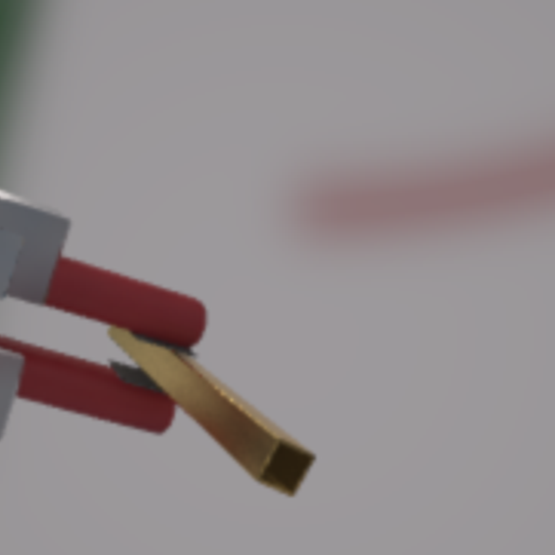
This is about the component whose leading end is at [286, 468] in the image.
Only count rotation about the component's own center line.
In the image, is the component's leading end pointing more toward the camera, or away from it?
toward

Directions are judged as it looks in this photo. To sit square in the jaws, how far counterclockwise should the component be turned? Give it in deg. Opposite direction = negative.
10
